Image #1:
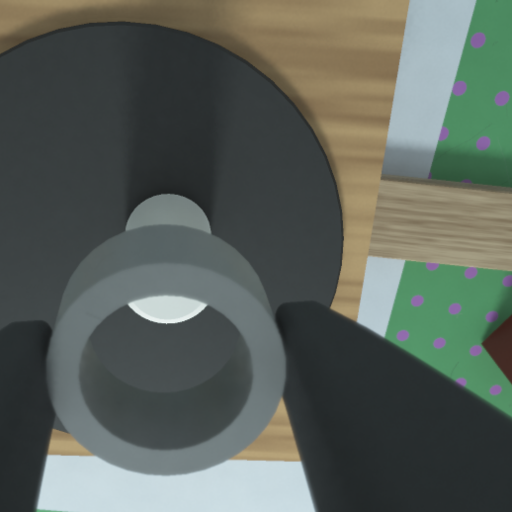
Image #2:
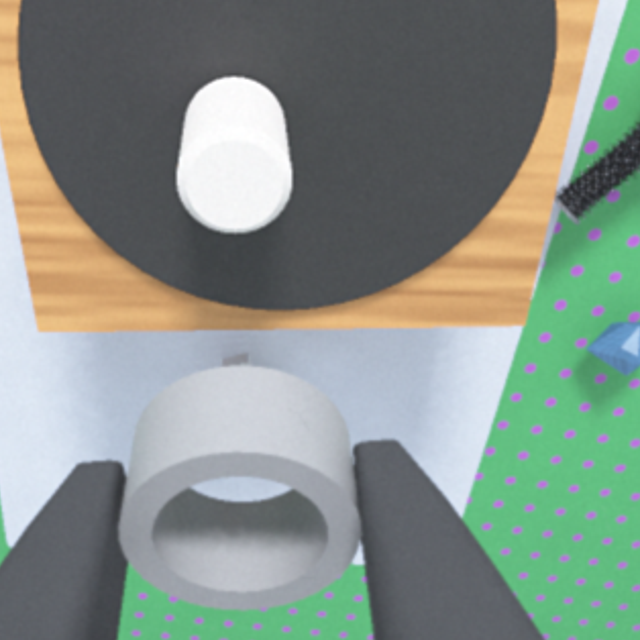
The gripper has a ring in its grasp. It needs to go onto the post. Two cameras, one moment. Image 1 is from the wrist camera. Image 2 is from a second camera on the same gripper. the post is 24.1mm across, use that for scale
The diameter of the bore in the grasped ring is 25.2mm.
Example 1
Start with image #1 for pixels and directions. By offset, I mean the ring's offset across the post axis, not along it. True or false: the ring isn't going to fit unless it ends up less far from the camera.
False

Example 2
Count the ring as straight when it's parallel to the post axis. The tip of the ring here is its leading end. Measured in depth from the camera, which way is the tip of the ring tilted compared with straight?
Away from the camera

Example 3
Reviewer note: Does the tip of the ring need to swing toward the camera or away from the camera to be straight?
The tip needs to swing 2° toward the camera.

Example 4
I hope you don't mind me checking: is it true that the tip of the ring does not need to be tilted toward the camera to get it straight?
No
